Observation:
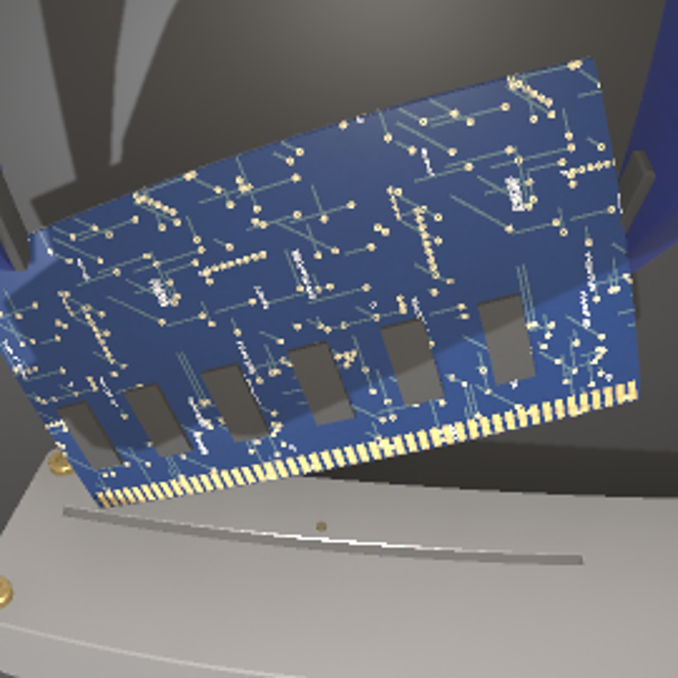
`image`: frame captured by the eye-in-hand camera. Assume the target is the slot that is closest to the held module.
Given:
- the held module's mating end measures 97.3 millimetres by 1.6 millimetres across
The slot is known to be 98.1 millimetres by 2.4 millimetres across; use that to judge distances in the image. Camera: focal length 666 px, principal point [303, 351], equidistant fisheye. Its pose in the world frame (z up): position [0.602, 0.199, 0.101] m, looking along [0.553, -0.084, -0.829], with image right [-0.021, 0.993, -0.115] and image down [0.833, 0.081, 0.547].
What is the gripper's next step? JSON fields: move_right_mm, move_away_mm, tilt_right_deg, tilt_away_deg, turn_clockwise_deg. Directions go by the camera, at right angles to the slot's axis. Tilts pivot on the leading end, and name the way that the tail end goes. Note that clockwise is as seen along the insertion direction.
{"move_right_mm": -3.8, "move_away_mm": -3.2, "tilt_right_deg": 21, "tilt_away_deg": -2, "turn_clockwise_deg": 1}
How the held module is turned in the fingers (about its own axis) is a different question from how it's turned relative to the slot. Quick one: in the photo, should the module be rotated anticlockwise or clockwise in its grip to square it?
It should be rotated anticlockwise in its grip.
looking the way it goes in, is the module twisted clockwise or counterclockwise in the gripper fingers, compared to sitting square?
clockwise
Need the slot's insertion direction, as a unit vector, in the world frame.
[1.00, 0.00, 0.00]
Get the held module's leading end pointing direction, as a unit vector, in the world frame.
[0.93, 0.36, 0.03]
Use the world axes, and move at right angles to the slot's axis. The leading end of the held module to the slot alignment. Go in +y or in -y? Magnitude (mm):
-y, 3.7 mm
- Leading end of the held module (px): [347, 463]
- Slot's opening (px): [319, 544]
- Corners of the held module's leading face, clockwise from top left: [113, 502], [623, 397], [626, 403], [111, 507]
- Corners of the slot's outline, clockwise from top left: [74, 507], [573, 554], [575, 564], [70, 516]
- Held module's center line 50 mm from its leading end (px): [232, 178]
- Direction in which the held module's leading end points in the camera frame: [0.33, 0.82, 0.46]
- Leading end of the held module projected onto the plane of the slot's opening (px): [341, 532]
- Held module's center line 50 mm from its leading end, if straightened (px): [369, 164]
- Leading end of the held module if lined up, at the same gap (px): [323, 475]
